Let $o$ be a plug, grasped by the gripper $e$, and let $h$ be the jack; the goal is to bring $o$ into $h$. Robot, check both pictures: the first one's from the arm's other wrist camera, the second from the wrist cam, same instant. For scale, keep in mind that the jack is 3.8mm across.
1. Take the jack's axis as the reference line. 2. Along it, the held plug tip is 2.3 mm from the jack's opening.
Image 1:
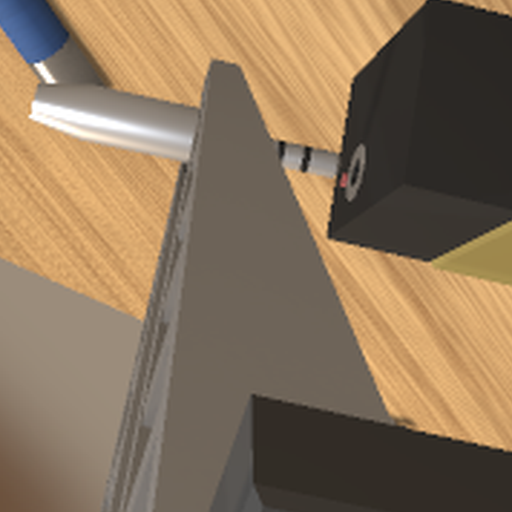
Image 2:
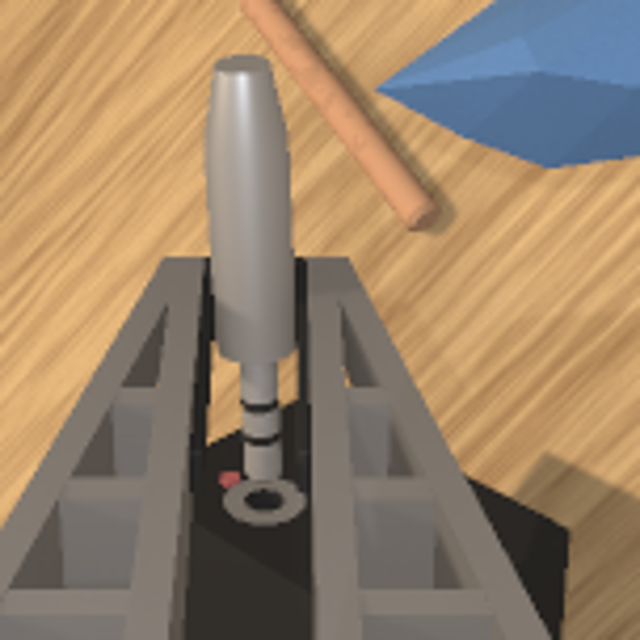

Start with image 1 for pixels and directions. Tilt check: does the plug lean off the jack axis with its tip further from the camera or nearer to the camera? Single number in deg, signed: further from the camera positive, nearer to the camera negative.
-2
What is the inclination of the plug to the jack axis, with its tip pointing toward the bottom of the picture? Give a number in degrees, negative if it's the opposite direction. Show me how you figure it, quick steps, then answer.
Tip at (338, 166)
30 mm back along its center line: (118, 119)
If it were straight, that would be at (120, 113)
The difference has a component of 5.6 px toward the bottom of the picture
At about 7.61 px/mm, that's 5.6 / 7.61 = 0.7 mm
Its rear end leans asin(0.7 / 30) = 1° that way, so its tip points toward the top of the picture
Final answer: -1
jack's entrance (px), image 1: (355, 172)
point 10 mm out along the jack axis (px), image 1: (283, 155)
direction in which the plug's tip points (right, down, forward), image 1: [0.97, 0.21, 0.08]
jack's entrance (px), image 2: (264, 500)
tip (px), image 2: (263, 475)
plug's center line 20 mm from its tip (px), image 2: (253, 286)
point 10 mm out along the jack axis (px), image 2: (264, 410)
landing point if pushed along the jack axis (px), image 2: (264, 495)
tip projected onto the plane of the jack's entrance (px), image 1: (355, 170)
